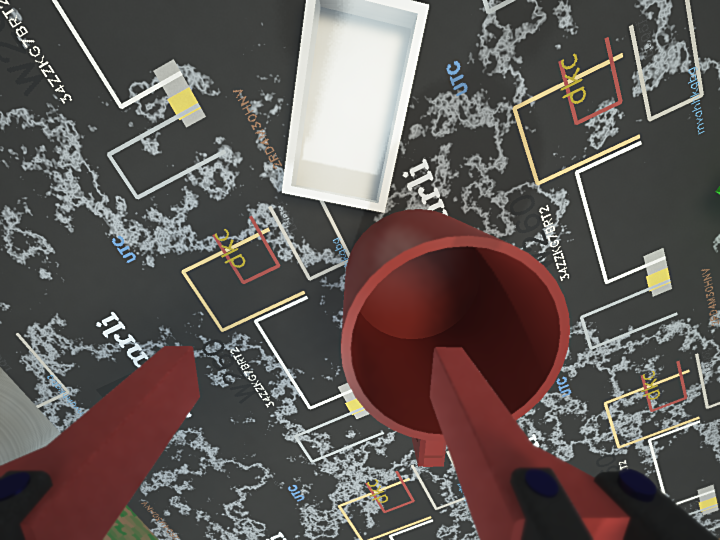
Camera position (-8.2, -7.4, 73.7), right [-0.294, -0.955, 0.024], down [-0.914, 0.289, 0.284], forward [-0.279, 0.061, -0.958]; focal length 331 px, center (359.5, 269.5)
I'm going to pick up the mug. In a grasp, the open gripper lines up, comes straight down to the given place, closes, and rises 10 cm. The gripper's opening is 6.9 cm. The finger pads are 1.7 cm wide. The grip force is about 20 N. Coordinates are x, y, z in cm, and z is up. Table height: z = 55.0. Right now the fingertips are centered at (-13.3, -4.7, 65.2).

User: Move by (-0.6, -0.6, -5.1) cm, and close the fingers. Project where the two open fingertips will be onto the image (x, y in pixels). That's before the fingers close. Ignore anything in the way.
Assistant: (267, 312) and (422, 314)

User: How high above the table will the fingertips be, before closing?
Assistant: 5.2 cm

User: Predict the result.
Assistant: It's held firmly, and lifts cleanly.

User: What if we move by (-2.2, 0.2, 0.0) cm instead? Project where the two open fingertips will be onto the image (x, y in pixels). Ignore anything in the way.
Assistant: (221, 434) and (442, 433)

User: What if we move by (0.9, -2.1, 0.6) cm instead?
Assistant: (244, 338) and (504, 339)

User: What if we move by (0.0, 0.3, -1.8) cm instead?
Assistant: (211, 344) and (411, 345)

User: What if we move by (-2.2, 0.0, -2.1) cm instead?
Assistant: (247, 388) and (432, 388)

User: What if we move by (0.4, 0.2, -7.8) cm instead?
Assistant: (257, 279) and (391, 280)

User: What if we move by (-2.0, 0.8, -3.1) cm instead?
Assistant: (233, 374) and (406, 374)

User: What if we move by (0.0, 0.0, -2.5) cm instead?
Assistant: (227, 333) and (416, 334)

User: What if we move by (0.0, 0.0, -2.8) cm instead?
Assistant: (230, 328) and (414, 330)
